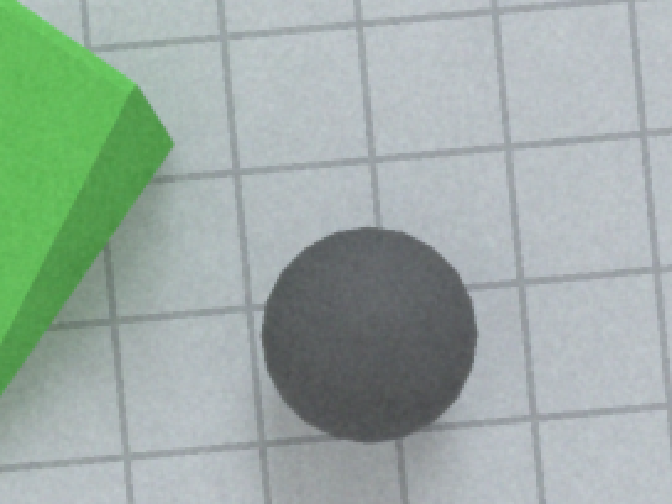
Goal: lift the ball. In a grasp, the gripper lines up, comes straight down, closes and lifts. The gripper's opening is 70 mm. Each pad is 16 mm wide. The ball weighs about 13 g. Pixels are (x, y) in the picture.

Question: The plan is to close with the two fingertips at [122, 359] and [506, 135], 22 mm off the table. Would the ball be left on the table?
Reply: Yes
